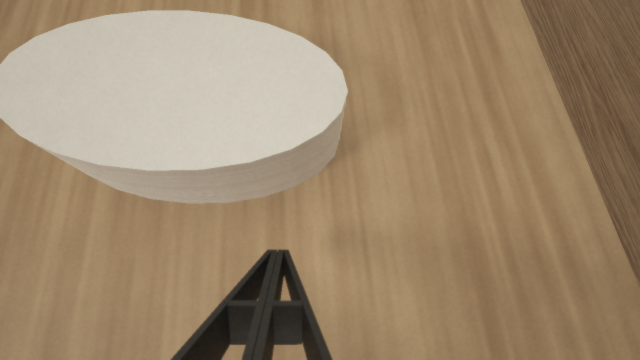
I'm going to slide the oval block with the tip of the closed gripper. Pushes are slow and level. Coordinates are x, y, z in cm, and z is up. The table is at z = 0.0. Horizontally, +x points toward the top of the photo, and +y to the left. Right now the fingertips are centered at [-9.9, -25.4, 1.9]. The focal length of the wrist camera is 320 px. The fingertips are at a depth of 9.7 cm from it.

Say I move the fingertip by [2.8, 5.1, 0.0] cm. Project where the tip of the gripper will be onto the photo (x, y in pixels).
[128, 174]

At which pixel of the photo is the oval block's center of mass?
[189, 110]

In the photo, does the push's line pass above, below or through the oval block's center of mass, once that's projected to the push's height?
Below it

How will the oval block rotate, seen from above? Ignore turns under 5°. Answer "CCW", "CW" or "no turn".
CW
